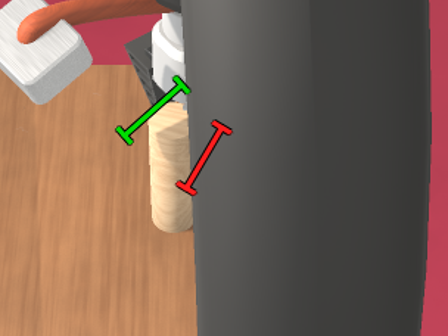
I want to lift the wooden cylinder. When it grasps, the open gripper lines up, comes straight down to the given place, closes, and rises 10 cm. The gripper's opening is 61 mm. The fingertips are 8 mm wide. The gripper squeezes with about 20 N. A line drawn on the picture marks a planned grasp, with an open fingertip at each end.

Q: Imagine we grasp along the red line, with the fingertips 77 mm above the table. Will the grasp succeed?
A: No.
